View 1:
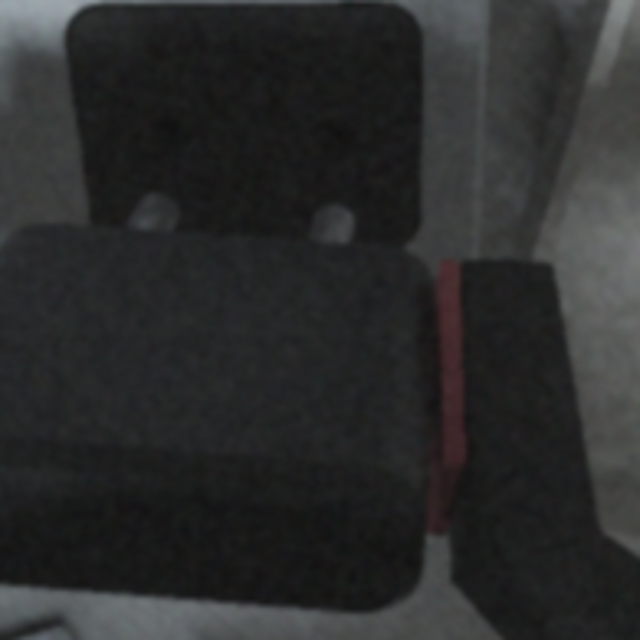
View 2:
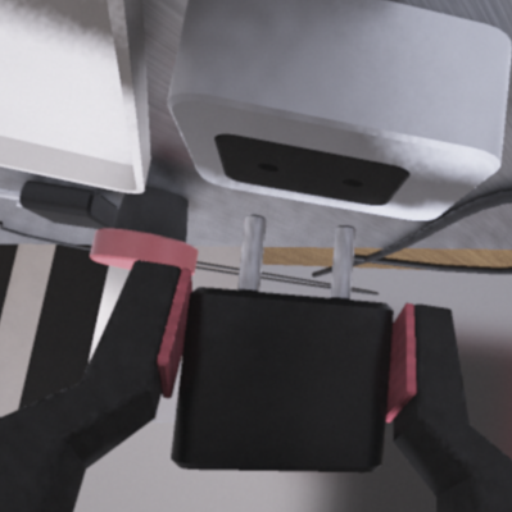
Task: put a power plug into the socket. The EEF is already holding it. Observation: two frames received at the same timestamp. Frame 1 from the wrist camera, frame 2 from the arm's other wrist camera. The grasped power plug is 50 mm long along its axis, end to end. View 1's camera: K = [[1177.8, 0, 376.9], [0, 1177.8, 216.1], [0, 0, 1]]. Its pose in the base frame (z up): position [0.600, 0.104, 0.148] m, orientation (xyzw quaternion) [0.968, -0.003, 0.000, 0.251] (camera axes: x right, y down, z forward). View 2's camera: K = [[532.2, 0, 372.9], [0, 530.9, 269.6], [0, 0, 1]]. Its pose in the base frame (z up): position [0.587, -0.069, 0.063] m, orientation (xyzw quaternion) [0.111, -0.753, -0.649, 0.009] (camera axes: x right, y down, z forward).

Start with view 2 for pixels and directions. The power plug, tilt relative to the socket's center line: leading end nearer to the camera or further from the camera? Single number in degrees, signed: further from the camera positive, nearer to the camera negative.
-2
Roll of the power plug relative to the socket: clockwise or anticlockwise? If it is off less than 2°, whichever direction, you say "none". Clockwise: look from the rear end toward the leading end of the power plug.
clockwise
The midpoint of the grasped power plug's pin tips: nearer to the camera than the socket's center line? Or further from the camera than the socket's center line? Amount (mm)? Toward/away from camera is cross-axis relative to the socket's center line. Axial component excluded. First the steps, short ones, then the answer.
View 2: leading end at [301, 221], socket at [311, 175]
View 1: leading end at [246, 215], socket at [250, 135]
Let g be the gap along the axis, d the offset away from view 2's camera, and s the offset to the right in view 2
s ≈ -0.4 mm
In view 2 it looks 9.9 mm out along the axis: 0.95 g + 0.31 d = 9.9
In view 1 it looks 8.5 mm out along the axis: 0.44 g - 0.87 d + 0.24 s = 8.5
Solving: g = 11.7 mm, d = -4.0 mm
Final answer: nearer, 4.0 mm
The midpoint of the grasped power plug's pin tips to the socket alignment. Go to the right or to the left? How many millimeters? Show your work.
Leading end at [301, 221], socket at [311, 175]
Gap along the axis ≈ 11.7 mm
Pushed straight in, it lands at [310, 169]
Its miss has a component of 2.0 px to the left
Scale that way ≈ 4.61 px/mm
Offset = 2.0 / 4.61 = 0.4 mm
Final answer: right, 0.4 mm
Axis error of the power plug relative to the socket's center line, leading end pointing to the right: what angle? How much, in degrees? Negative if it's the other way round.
-4
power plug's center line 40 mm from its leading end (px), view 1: [164, 450]
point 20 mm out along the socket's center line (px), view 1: [231, 219]
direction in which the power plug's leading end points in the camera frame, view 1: [0.06, -0.46, 0.89]
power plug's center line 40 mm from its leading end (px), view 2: [284, 414]
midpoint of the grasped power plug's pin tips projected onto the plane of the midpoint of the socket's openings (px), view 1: [256, 166]
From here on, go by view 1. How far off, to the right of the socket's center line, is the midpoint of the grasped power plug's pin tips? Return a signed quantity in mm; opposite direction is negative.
1.4
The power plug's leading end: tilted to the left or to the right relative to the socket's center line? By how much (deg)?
right, 4°
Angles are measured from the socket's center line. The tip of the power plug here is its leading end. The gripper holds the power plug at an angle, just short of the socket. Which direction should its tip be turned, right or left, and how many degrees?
Left, 4 degrees
